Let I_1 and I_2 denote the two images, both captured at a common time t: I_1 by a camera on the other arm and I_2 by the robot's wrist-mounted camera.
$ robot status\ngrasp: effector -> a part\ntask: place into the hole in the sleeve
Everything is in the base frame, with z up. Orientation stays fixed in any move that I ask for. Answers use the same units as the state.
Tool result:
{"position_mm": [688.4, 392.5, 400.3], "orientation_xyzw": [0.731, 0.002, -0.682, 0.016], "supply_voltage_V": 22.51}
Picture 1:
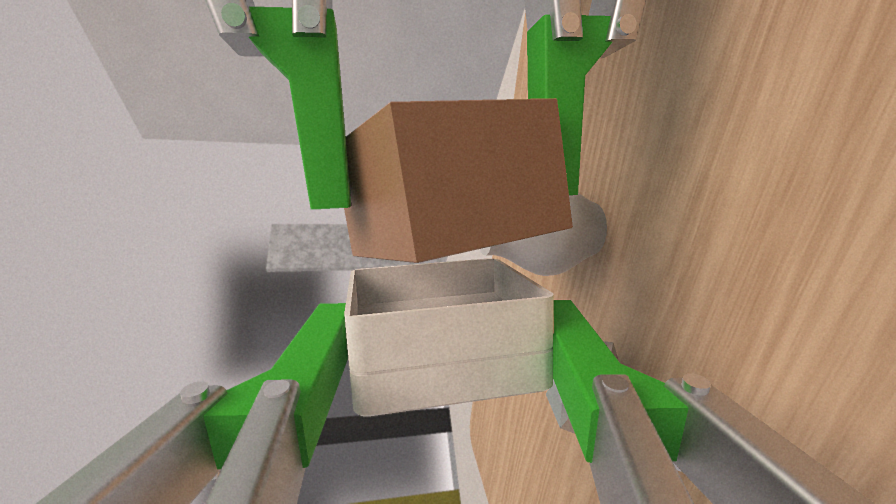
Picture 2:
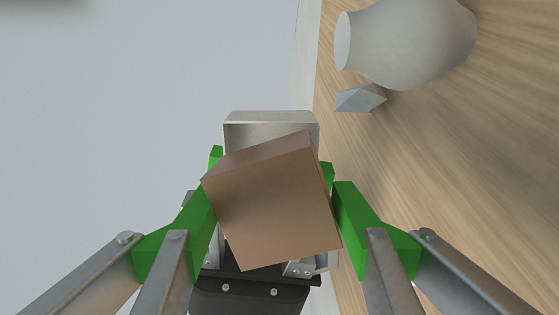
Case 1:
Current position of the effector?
[688.4, 392.5, 400.3]
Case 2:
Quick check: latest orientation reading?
[0.731, 0.002, -0.682, 0.016]
